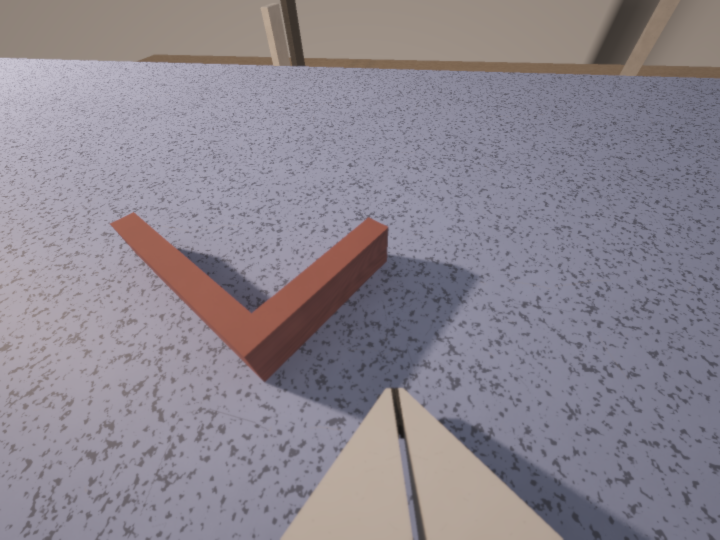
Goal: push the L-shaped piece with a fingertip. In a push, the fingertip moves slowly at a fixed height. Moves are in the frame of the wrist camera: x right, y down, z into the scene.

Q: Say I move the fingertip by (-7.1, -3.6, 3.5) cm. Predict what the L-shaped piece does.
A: It slides along with almost no turn.
